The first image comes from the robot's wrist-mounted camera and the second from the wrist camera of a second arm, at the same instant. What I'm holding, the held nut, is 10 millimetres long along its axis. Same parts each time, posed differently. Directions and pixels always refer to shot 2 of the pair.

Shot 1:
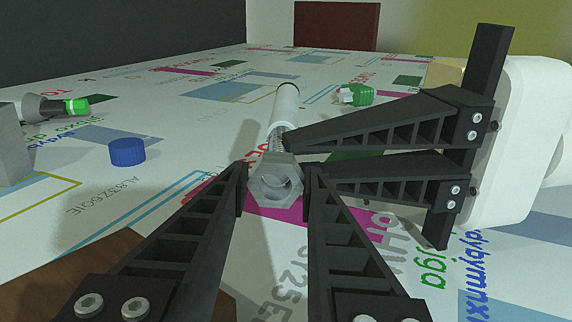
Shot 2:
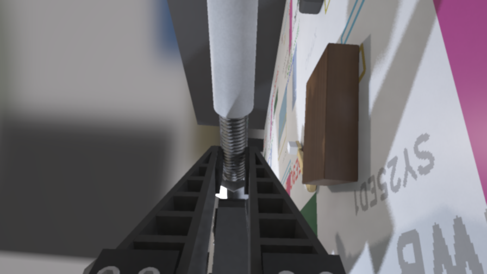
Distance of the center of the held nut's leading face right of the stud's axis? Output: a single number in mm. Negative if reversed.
0.1
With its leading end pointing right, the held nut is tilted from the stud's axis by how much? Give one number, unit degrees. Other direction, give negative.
0
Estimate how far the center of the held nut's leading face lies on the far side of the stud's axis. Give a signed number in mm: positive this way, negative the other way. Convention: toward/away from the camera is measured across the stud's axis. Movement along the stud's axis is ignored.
0.0
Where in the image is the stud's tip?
(234, 172)
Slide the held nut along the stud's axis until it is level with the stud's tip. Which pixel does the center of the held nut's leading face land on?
(234, 173)
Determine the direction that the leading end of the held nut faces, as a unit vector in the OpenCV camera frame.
[0.01, -0.73, -0.68]

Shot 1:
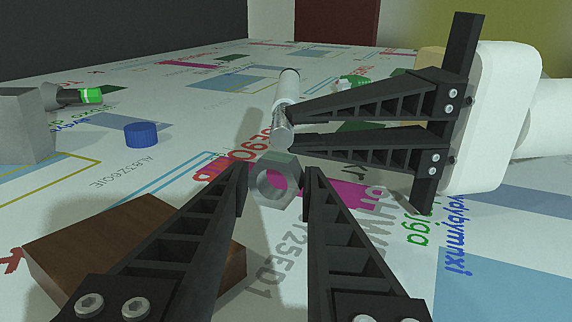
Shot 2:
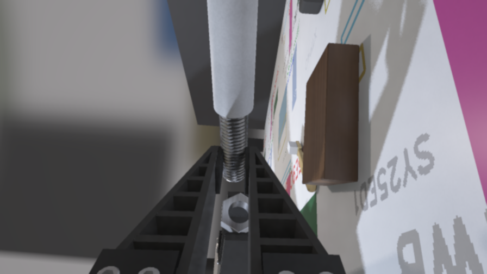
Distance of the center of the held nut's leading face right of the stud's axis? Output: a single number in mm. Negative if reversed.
2.7
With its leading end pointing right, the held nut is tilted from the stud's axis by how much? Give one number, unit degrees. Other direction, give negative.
4
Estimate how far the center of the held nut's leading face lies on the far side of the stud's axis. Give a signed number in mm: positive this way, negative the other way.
-1.8
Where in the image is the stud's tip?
(234, 172)
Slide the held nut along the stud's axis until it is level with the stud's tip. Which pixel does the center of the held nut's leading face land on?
(239, 175)
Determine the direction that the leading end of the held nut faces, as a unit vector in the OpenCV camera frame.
[0.09, -0.51, -0.86]

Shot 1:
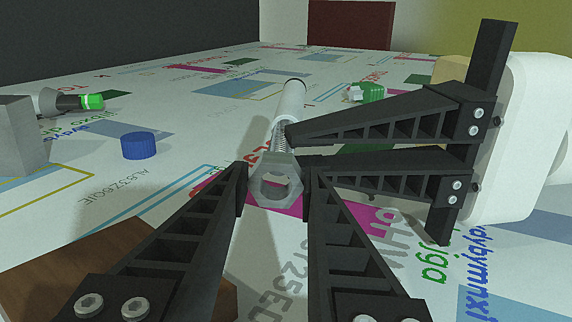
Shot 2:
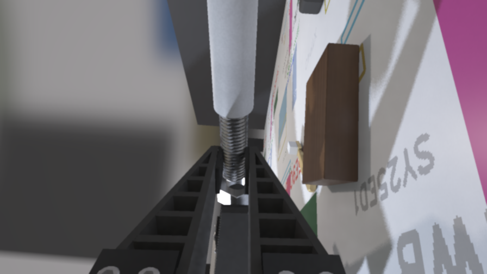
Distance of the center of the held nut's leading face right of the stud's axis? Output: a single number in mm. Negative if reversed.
1.6
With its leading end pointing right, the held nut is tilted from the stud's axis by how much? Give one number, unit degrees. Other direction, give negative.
0
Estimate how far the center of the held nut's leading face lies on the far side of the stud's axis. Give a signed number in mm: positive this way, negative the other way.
-0.1
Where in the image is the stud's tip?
(234, 172)
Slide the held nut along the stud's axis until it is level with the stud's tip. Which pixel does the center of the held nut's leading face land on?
(237, 173)
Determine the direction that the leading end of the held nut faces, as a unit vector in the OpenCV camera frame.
[0.02, -0.76, -0.65]

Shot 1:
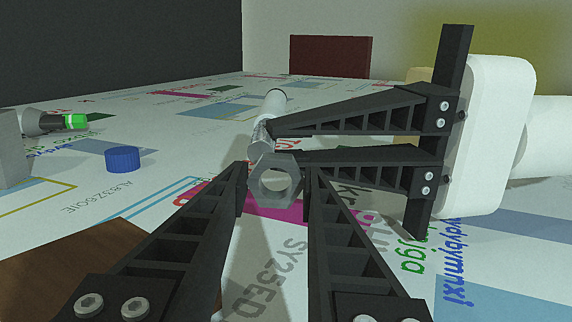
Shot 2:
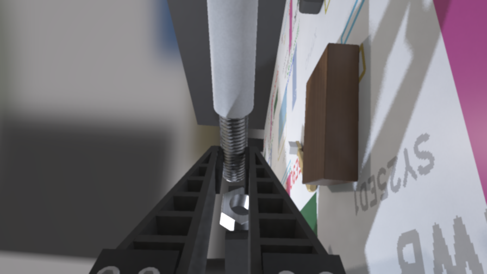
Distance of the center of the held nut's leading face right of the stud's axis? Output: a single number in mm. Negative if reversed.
3.8
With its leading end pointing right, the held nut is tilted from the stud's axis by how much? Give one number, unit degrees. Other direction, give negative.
7
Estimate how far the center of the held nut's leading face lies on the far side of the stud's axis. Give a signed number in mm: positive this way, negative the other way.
-8.2
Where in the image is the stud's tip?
(234, 172)
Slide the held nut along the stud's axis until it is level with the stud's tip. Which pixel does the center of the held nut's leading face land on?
(242, 186)
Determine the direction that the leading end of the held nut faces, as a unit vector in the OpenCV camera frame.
[0.13, -0.73, -0.67]
